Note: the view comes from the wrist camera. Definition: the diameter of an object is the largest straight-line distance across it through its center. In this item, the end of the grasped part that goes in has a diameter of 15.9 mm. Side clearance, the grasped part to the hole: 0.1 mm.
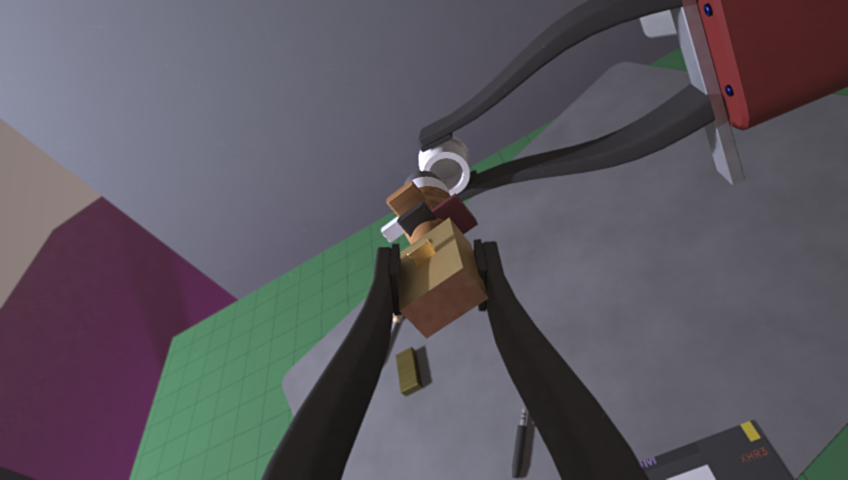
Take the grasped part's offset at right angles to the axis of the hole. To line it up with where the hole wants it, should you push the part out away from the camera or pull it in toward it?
Push out

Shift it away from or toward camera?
Away

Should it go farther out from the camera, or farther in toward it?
Farther out from the camera, 6.0 mm.

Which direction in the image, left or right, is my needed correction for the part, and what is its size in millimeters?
Right, 10.5 mm

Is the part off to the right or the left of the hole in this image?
The left

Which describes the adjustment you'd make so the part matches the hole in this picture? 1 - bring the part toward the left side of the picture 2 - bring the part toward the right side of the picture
2

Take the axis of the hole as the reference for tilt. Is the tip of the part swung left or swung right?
It's swung left.

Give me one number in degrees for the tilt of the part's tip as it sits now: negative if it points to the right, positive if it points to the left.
+4°
